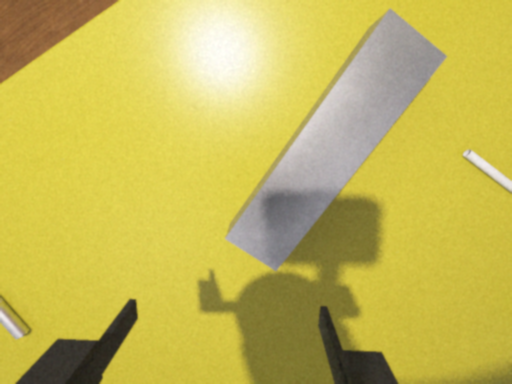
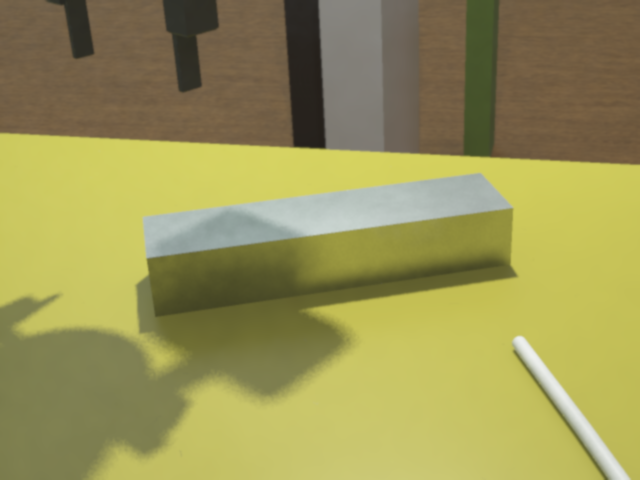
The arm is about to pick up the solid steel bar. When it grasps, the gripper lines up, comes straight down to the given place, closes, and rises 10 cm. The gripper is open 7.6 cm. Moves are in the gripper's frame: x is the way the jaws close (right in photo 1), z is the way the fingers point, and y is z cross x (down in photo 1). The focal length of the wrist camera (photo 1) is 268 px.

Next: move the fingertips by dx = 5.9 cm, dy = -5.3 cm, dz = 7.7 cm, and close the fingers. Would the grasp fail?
Yes.

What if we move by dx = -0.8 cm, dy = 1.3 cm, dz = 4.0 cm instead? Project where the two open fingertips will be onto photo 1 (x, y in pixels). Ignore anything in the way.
(156, 281) and (288, 285)

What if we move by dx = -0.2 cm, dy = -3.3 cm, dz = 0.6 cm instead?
(133, 230) and (317, 236)
